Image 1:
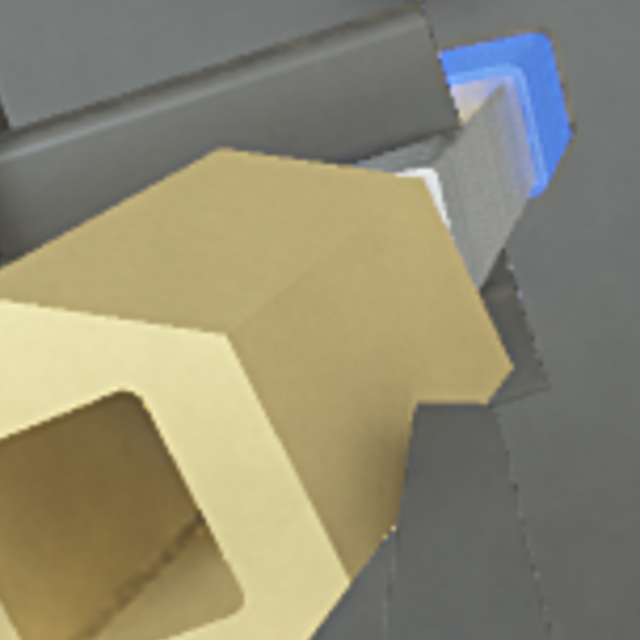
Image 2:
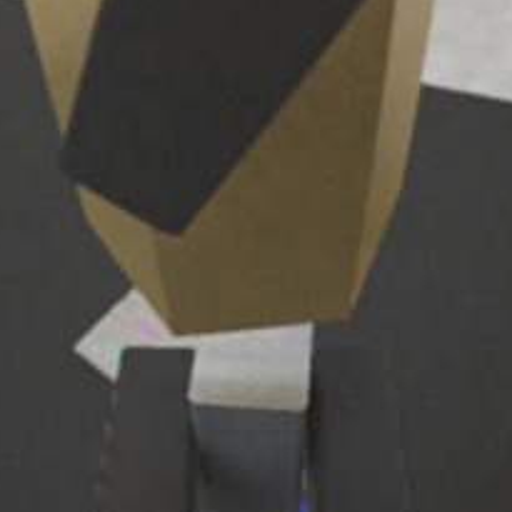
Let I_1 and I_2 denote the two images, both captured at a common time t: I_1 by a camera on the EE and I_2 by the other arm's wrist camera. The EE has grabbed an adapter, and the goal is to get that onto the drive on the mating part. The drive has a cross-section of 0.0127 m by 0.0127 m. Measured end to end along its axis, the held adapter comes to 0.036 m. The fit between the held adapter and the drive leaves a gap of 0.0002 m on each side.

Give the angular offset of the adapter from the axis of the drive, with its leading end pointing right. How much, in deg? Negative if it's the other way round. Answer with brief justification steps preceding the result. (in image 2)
Leading end at (245, 208)
10 mm back along its center line: (242, 139)
If it were straight, that would be at (241, 127)
The difference has a component of 0.0 px right
At about 12.44 px/mm, that's 0.0 / 12.44 = 0.0 mm
Its tail end leans asin(0.0 / 10) = 0° that way
Answer: 0

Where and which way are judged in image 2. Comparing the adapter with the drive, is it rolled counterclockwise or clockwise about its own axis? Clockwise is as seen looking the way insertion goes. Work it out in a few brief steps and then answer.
Across its leading end, its midline runs from (97, 221) to (390, 192)
Matched to the drive, that would run from (101, 195) to (394, 217)
So it's rolled about 12° counterclockwise
Answer: Counterclockwise

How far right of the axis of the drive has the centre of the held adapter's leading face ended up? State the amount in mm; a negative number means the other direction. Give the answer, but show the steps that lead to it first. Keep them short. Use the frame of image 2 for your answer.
Leading end at (245, 208), drive at (252, 358)
Gap along the axis ≈ 25.6 mm
Pushed straight on, it lands at (252, 358)
Its miss has a component of 0.0 px left
Scale that way ≈ 9.02 px/mm
Offset = 0.0 / 9.02 = 0.0 mm
Answer: 0.0

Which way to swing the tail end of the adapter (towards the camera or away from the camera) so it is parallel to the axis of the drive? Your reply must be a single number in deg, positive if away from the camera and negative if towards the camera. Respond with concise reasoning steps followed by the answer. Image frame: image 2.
If it were straight, the adapter would be seen about 42° from end-on
It's seen about 34° from end-on
Its tail end leans 42 - 34 = 8° towards the camera, so its leading end points away from the camera
Answer: +8
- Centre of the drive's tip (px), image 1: (377, 257)
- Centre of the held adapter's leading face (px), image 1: (314, 335)
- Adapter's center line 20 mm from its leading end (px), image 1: (206, 432)
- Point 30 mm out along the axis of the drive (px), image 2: (243, 175)
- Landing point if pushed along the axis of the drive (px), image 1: (377, 256)

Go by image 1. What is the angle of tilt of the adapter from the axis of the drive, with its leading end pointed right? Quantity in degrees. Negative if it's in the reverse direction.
+7

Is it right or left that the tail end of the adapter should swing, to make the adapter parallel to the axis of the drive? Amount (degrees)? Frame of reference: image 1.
7° right
